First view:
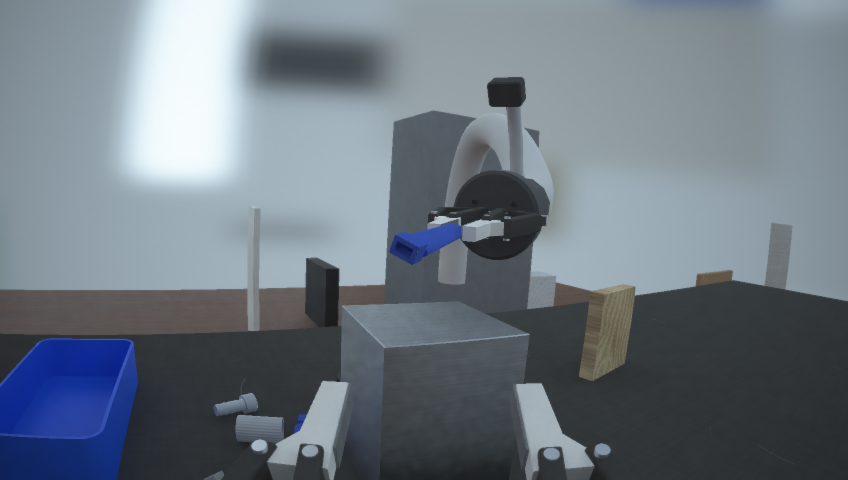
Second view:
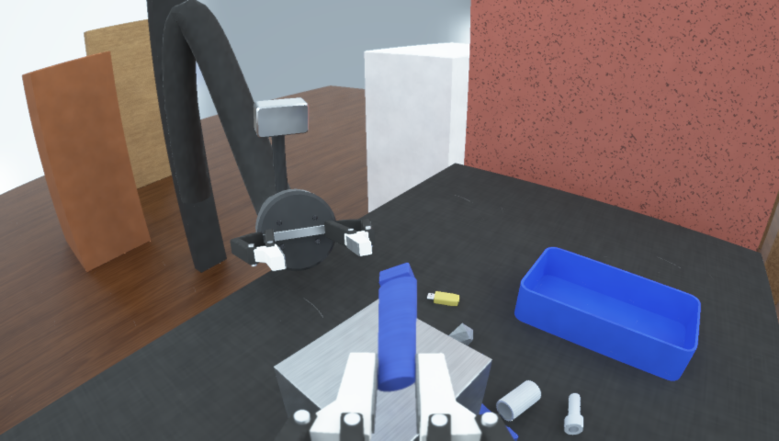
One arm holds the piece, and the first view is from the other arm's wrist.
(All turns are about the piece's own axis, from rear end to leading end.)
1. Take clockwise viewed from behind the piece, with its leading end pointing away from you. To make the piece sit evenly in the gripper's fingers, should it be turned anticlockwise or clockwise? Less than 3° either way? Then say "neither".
Clockwise

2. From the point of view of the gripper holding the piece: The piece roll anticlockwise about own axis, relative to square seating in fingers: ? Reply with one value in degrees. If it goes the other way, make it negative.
22

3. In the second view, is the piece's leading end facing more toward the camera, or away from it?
Away

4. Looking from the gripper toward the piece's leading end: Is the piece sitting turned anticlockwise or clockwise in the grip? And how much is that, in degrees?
Anticlockwise, 22°

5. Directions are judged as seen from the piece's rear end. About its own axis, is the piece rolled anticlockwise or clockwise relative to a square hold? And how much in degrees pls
Anticlockwise, 22°
